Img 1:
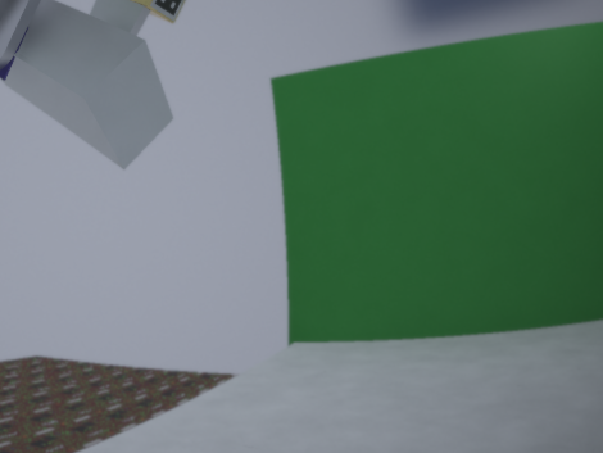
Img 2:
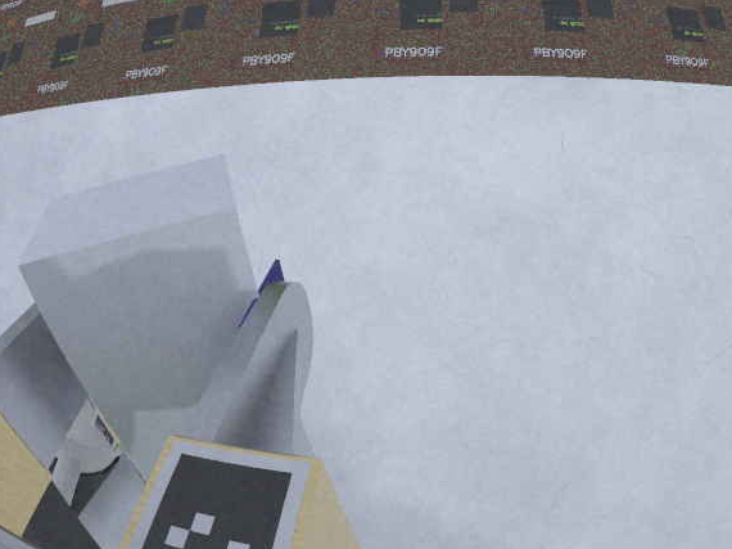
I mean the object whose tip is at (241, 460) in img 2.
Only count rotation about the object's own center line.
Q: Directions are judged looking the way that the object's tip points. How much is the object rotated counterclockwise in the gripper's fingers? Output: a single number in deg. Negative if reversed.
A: 30
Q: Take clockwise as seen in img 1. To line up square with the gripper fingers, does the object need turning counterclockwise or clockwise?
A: counterclockwise
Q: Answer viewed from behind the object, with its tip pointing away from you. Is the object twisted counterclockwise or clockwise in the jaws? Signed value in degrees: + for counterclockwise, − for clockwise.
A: 30
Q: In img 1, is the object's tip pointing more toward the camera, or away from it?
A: toward
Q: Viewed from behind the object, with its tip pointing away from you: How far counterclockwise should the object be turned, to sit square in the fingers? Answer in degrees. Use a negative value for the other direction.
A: -30
